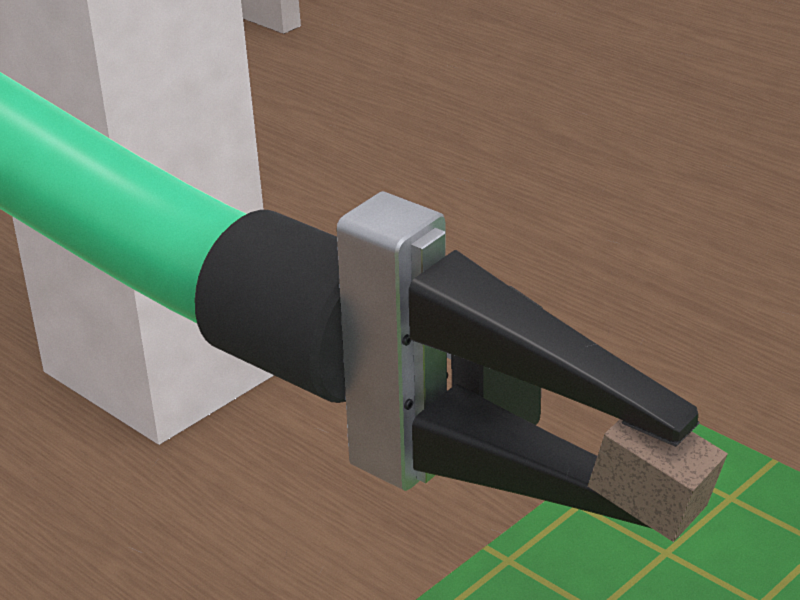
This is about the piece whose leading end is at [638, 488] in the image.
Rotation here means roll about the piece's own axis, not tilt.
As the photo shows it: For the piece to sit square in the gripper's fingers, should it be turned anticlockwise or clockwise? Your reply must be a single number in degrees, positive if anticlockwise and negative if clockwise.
12

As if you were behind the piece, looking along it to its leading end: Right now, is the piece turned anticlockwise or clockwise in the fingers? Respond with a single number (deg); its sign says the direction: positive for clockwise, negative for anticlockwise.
-12
